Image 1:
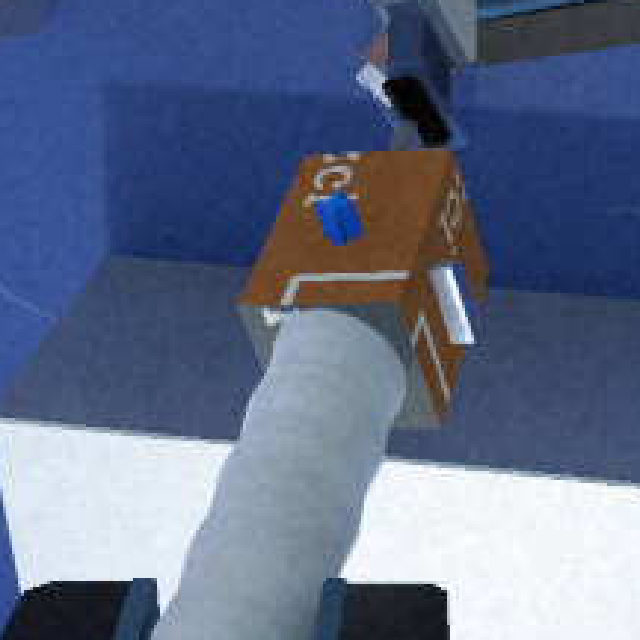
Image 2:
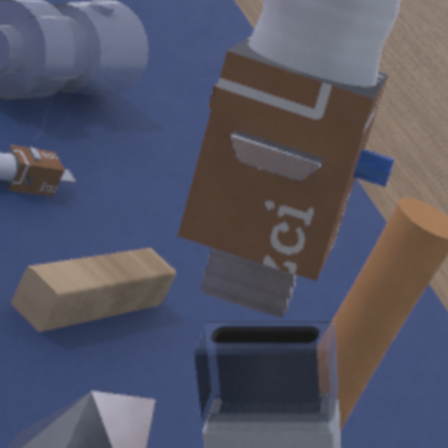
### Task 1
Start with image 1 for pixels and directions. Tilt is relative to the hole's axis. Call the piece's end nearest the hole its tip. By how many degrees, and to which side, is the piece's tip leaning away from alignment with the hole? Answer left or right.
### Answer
12 degrees, right
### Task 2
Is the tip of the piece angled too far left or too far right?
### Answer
Too far right
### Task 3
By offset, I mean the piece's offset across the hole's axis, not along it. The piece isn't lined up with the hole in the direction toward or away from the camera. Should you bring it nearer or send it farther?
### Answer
Nearer
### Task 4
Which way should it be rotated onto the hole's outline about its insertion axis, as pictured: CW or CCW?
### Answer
CCW
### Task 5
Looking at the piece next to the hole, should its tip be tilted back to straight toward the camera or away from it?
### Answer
Its tip should be tilted back toward the camera.
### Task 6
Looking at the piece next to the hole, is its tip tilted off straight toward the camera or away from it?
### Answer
Its tip is tilted off away from the camera.
